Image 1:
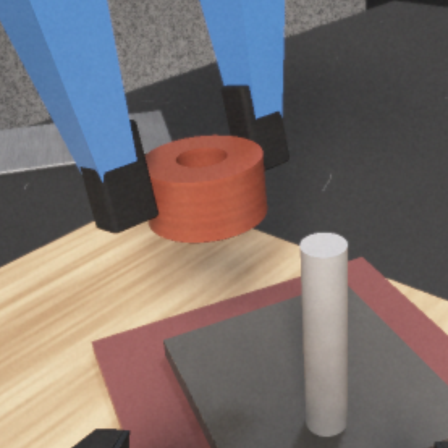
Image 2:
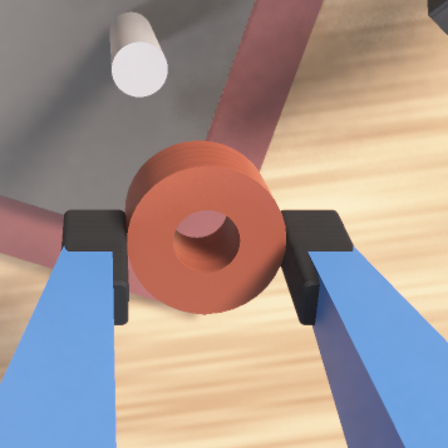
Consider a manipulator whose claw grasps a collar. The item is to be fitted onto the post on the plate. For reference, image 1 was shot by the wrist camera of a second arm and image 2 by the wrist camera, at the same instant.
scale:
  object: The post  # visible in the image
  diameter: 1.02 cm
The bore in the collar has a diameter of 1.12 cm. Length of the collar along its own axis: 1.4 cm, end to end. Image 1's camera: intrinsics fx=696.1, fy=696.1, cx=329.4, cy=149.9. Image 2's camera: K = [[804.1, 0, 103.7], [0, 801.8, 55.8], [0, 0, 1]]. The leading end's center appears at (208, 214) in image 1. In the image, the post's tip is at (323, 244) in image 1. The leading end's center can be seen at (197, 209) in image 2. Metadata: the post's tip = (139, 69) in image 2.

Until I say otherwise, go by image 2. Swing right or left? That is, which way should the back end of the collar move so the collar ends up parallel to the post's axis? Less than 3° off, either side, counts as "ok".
ok
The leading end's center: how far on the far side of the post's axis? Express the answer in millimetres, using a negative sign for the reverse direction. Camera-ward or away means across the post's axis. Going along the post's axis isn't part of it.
28
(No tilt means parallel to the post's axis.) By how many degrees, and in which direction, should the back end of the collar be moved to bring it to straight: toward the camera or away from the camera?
2°, toward the camera
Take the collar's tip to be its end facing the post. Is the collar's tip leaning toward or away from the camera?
It's leaning toward the camera.
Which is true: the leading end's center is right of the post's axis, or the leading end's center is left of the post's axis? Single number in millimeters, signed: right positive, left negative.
3
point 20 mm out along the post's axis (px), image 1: (322, 159)
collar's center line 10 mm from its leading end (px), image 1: (203, 173)
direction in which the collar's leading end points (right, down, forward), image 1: [0.04, 0.93, 0.38]
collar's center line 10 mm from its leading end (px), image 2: (203, 231)
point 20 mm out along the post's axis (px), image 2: (145, 92)
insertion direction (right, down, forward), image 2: [0.00, -0.16, 0.99]
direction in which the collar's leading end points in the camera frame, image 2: [0.00, -0.20, 0.98]
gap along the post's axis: 2 mm
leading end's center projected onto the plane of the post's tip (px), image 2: (195, 204)
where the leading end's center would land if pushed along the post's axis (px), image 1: (209, 223)
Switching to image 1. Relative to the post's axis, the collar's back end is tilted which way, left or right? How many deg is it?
left, 1°
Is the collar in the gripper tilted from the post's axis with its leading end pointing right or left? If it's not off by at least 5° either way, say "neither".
neither
